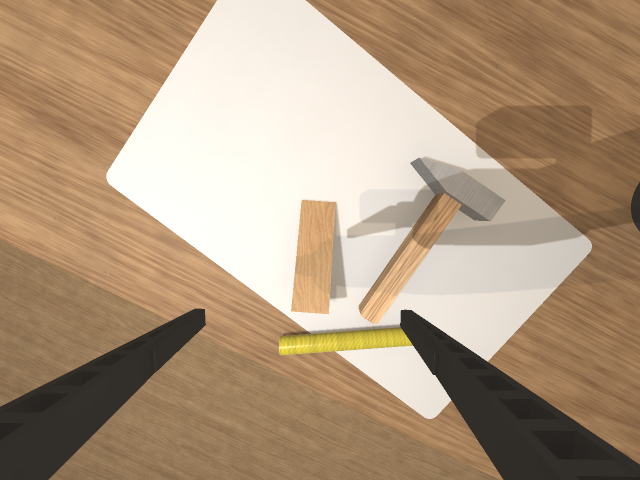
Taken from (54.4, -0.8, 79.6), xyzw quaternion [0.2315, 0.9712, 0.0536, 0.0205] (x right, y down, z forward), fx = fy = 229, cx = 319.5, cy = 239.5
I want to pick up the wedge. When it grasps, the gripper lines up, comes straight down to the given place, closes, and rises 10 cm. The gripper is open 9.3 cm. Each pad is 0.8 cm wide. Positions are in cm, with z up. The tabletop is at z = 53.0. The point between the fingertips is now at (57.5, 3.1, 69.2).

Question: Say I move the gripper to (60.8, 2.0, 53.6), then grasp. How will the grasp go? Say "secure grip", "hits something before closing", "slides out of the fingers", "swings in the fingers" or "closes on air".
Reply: hits something before closing
